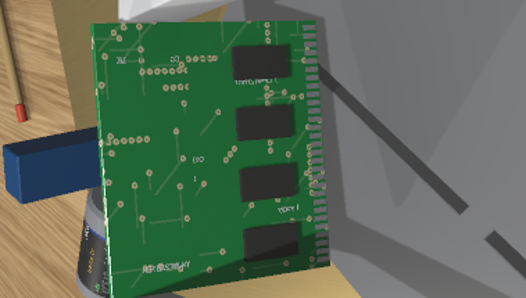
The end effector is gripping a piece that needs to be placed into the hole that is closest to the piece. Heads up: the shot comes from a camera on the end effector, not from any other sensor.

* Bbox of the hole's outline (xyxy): [280, 32, 468, 214]
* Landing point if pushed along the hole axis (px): (344, 138)
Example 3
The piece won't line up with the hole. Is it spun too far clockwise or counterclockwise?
It's spun 43° too far clockwise.
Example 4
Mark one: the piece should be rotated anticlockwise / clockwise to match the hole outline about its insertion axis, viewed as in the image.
anticlockwise
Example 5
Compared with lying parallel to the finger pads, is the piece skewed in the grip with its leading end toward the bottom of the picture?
No
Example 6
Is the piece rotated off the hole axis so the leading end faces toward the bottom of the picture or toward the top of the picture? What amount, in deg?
7° down
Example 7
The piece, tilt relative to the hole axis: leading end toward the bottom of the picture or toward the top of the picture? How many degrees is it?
7° down
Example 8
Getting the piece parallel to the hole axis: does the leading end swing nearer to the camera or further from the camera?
Further
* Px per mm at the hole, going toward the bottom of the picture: 4.2
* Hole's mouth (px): (362, 113)
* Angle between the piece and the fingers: 92°
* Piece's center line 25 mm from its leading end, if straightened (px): (240, 164)
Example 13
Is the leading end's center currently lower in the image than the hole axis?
Yes
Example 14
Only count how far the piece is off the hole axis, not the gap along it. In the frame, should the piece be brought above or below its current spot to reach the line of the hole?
Above
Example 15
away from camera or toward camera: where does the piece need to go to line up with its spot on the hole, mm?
toward camera, 7 mm
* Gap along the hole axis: 8 mm
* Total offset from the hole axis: 8 mm
